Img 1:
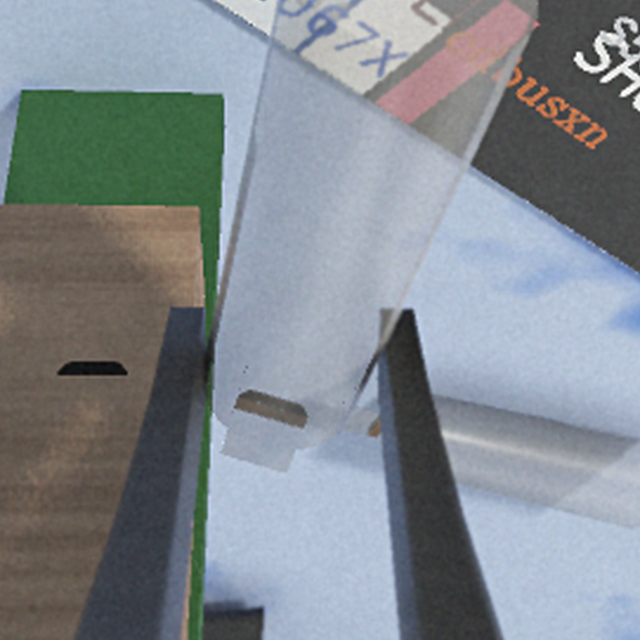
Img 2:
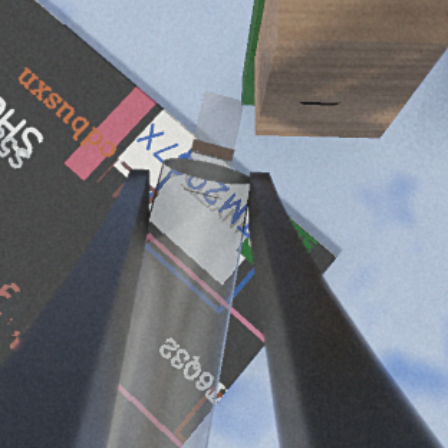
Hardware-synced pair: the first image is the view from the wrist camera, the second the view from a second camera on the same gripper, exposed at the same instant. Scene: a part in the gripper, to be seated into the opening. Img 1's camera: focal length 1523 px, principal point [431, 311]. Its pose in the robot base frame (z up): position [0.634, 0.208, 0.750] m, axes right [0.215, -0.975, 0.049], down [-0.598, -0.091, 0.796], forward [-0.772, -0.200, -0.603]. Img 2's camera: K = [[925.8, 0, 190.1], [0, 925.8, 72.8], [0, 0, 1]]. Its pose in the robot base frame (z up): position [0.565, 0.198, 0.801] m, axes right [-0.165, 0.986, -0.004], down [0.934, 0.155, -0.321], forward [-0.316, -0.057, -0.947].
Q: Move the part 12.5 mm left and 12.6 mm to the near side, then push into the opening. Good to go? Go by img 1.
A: Not yet. That move goes the wrong way. Swing the part's back end 10.8° left, pivoting on its tip. Twist it 12.8° counterclockwise, as seen from its back end. Move the part 12.5 mm left and 12.6 mm to the far side. Then guide it straight in.
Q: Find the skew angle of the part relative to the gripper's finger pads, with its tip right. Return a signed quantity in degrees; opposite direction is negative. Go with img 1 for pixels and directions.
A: -10.8
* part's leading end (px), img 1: [255, 458]
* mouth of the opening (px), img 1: [93, 368]
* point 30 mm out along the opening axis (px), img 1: [50, 122]
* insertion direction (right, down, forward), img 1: [-0.08, 0.60, 0.79]
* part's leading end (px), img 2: [223, 96]
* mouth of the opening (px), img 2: [319, 103]
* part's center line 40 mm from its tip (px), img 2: [155, 410]
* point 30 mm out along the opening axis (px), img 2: [323, 318]
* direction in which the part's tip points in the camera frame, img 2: [0.21, -0.93, 0.30]
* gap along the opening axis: 2.6 mm
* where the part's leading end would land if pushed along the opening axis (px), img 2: [223, 77]
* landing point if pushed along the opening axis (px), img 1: [256, 475]
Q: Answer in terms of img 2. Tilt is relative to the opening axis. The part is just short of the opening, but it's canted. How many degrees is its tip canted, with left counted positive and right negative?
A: -10.8°
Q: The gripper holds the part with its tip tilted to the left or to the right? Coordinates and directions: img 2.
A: The tip is tilted to the right.
